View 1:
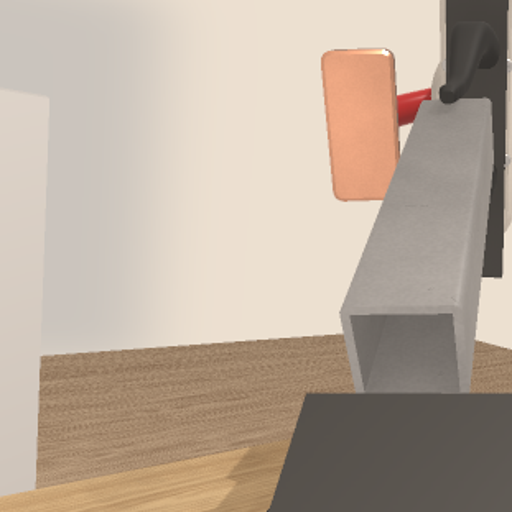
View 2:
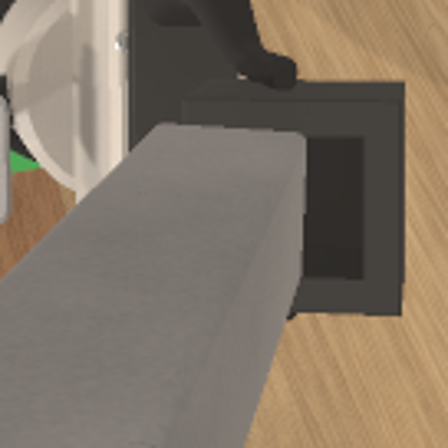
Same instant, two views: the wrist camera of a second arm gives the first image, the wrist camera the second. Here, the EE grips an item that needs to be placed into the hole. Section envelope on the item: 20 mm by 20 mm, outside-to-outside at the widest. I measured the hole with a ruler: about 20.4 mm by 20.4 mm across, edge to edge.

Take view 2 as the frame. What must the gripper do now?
Tilt the item's back end 3° toward the top of the picture, pivoting on its tip. Twist it 3° anticlockwise, as seen from its back end. Shift the item 0.0064 m to the right and 0.0041 m toward the bottom of the picture. Then push it straight in.
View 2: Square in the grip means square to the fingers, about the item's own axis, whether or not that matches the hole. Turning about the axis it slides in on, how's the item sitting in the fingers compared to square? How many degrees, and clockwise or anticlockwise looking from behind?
3 degrees clockwise
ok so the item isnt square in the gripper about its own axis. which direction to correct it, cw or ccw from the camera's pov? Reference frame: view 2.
ccw
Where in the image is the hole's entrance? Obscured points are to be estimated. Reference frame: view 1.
(425, 468)
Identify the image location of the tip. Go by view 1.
(406, 355)
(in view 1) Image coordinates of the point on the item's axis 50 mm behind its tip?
(438, 216)
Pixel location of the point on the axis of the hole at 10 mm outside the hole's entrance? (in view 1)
(429, 421)
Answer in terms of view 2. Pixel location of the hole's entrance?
(290, 206)
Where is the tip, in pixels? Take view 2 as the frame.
(226, 203)
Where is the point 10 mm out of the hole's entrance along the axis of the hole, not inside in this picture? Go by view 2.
(283, 221)
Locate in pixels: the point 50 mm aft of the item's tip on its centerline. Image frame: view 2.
(147, 334)
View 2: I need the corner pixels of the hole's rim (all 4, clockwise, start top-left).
(219, 134), (363, 137), (363, 279), (220, 274)
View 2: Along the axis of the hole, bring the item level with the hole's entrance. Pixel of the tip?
(246, 176)
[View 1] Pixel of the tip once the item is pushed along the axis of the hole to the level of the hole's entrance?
(394, 438)
